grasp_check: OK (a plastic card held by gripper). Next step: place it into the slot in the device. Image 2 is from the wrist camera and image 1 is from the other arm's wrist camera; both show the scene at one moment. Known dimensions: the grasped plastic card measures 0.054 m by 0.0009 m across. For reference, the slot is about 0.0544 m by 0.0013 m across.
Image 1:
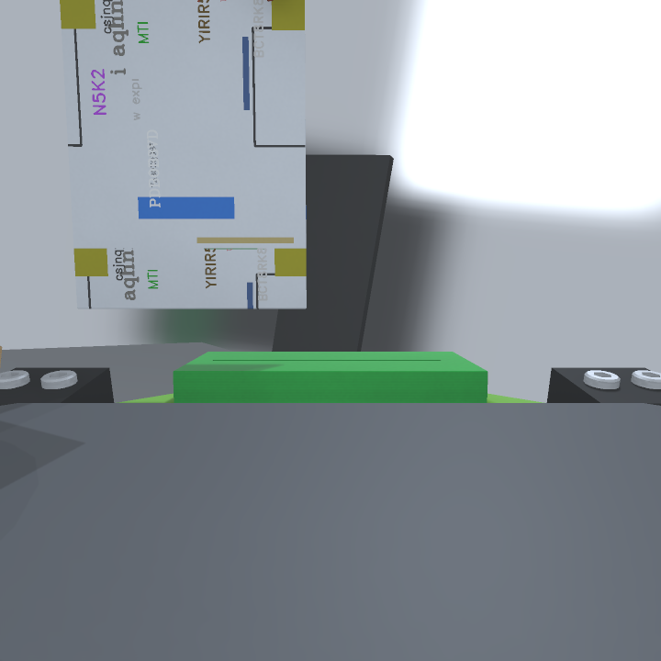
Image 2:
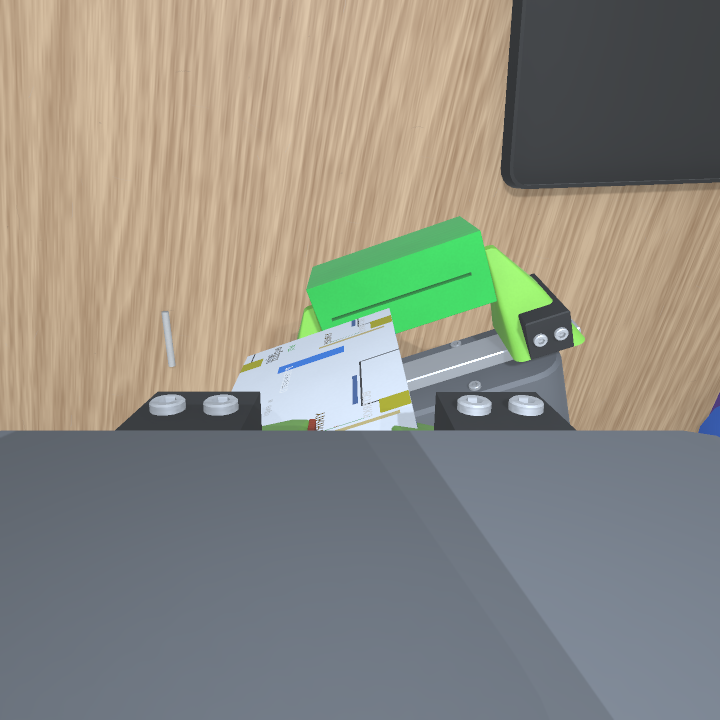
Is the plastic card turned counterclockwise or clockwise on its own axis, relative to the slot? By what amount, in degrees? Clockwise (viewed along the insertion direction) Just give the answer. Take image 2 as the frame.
counterclockwise, 0.7°
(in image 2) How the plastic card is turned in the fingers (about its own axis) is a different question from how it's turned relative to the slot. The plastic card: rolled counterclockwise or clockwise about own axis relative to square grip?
counterclockwise
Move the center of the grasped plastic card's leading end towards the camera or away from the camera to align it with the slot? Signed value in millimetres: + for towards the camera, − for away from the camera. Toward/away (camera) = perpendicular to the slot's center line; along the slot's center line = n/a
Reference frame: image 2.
+7.8
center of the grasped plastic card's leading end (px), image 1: (192, 308)
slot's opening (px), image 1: (326, 360)
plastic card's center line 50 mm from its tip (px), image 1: (185, 88)
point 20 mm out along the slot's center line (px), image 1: (326, 275)
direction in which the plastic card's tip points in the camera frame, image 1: [0.00, 0.99, 0.10]
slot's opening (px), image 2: (400, 297)
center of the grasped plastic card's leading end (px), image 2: (317, 333)
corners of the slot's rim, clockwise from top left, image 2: (333, 317), (468, 272), (469, 276), (334, 320)
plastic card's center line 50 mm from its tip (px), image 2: (306, 401)
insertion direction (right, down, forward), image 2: [-0.02, -0.41, 0.91]
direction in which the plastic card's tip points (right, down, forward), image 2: [-0.02, -0.41, 0.91]
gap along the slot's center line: 12.2 mm
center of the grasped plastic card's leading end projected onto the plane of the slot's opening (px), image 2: (319, 322)
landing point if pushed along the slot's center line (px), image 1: (194, 359)
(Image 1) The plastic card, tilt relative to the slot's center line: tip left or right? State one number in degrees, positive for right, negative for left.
0.0
